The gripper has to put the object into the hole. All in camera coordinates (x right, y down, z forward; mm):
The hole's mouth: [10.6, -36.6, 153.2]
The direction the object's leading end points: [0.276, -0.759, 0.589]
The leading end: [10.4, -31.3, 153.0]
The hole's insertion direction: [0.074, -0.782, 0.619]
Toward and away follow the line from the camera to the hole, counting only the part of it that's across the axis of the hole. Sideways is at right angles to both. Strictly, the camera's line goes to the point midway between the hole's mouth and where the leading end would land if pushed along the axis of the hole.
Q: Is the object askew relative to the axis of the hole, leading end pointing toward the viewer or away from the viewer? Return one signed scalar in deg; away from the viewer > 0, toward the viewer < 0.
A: 0
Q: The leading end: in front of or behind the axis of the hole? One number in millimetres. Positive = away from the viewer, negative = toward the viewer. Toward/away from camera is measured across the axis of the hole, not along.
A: 3.1
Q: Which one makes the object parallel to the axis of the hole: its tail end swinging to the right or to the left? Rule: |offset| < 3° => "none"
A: Right
